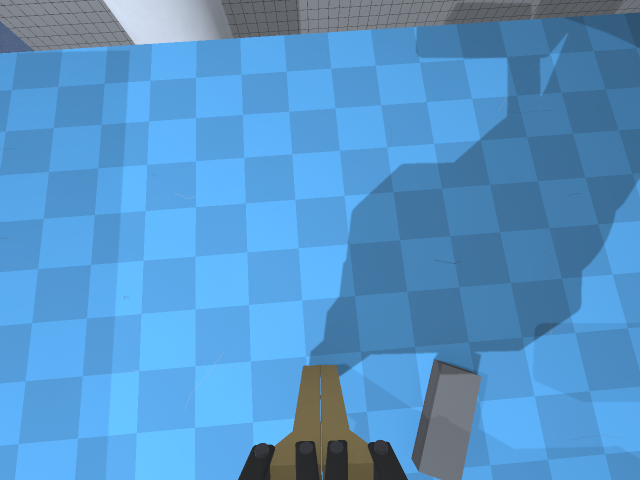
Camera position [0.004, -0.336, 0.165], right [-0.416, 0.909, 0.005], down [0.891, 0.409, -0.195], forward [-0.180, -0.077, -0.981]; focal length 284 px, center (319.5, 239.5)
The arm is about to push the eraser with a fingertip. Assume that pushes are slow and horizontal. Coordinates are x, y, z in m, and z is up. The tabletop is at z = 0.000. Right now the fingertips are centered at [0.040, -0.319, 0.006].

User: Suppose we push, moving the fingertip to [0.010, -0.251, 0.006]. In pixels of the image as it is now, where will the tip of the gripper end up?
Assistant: [462, 376]

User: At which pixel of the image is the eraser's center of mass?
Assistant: [446, 418]

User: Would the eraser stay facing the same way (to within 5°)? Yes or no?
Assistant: No
